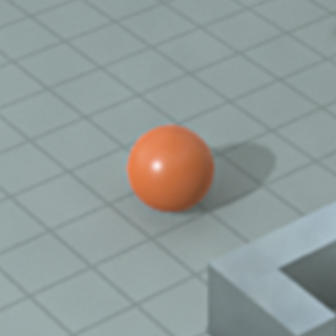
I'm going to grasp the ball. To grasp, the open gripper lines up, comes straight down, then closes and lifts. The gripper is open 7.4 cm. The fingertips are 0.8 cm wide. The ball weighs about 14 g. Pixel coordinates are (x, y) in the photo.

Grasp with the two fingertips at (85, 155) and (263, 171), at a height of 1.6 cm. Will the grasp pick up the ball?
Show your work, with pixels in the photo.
Way in: clear.
The fingers overlap it by 1.9 cm from their tips.
Width at the pads: 3.4 cm
Once gripped, the pads press on it about 10° from head-on.
Weight: about 14 g
Center of mass: (170, 168), 0.6 cm horizontally from the middle of where it's gripped
The pads can hold that.
Answer: Yes.
